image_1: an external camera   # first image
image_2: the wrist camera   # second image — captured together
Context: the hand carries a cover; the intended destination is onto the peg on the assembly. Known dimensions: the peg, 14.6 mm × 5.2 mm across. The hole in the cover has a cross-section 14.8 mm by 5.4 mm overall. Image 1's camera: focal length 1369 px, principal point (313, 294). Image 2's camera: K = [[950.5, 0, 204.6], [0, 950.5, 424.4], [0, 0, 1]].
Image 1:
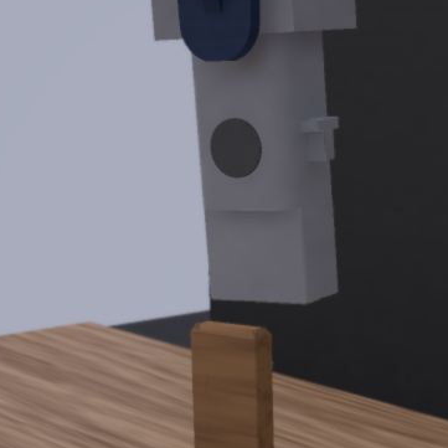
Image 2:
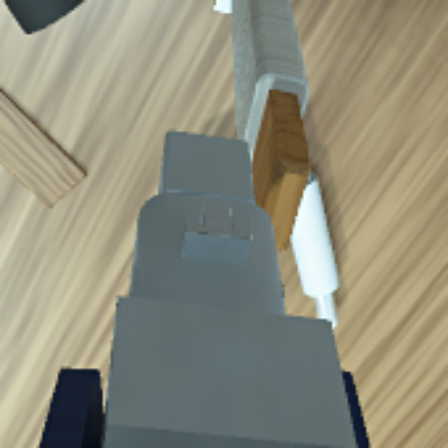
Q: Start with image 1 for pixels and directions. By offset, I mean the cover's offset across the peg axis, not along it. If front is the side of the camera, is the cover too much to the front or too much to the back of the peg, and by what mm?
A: Too much to the back, 10.6 mm.
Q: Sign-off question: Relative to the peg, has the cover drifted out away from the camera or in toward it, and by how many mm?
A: Out away from the camera, 10.6 mm
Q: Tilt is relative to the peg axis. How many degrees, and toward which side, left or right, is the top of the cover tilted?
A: 3 degrees, left
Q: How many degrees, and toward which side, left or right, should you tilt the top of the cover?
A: 3 degrees, right
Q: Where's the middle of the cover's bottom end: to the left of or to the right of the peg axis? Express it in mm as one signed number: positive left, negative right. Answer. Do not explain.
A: -8.1
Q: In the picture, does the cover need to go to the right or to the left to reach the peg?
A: It needs to go to the left.
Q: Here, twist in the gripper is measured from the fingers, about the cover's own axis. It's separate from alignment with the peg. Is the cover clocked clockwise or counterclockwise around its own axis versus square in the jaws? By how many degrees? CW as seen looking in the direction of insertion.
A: clockwise, 8°
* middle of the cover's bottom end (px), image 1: (274, 296)
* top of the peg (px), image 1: (230, 325)
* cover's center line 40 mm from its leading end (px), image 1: (259, 78)
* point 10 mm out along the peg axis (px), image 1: (229, 270)
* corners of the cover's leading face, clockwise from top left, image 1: (209, 299), (244, 287), (339, 292), (307, 305)
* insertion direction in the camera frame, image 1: [0.02, 0.98, 0.18]
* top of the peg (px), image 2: (283, 210)
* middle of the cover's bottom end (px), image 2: (197, 202)
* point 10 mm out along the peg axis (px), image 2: (287, 242)
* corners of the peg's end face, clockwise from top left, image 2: (281, 167), (307, 172), (284, 250), (260, 246)
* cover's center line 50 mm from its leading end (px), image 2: (204, 430)
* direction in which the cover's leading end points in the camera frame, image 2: [-0.02, -0.67, 0.74]
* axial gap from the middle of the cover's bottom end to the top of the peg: 3.2 mm
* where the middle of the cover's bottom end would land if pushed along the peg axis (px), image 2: (197, 192)
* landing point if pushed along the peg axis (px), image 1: (274, 313)
